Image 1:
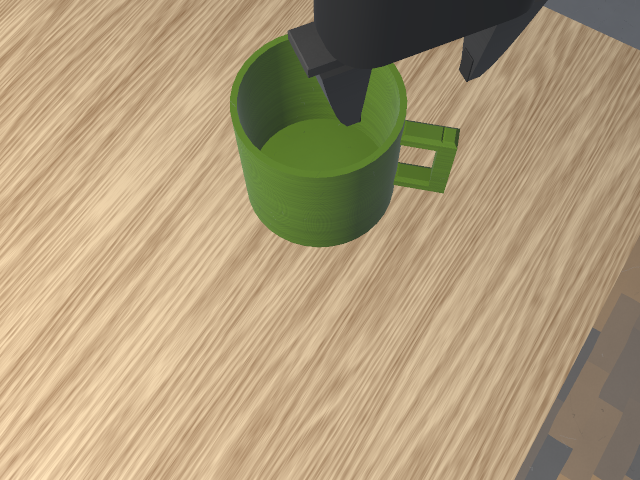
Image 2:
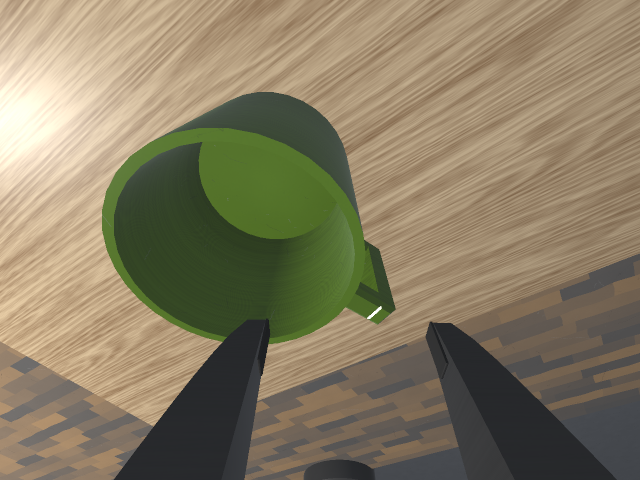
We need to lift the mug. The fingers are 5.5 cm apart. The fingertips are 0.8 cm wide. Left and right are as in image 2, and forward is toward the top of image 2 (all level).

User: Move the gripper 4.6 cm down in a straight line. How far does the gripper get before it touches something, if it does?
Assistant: All the way
